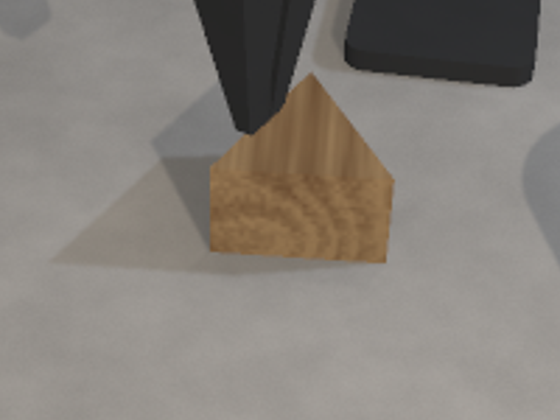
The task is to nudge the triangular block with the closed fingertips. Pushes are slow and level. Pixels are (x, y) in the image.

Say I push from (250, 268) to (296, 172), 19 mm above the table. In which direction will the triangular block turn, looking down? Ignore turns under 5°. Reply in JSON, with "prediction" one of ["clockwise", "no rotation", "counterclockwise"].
{"prediction": "clockwise"}
